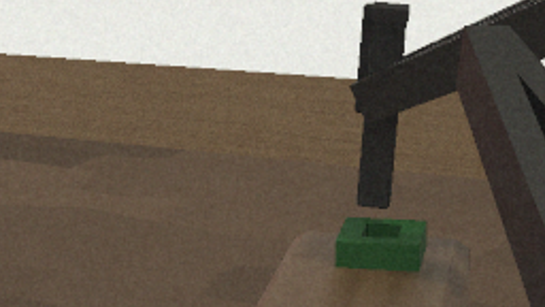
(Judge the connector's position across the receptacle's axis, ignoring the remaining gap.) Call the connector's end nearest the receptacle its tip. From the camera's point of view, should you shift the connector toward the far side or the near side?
The near side
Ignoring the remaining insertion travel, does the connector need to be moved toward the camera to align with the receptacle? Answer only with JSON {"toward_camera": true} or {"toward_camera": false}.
{"toward_camera": true}
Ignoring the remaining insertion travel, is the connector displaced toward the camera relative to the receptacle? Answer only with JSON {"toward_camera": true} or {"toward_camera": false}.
{"toward_camera": false}
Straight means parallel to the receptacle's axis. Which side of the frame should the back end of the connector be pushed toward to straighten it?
Left
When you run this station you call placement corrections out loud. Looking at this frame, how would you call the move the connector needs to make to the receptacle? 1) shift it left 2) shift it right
2
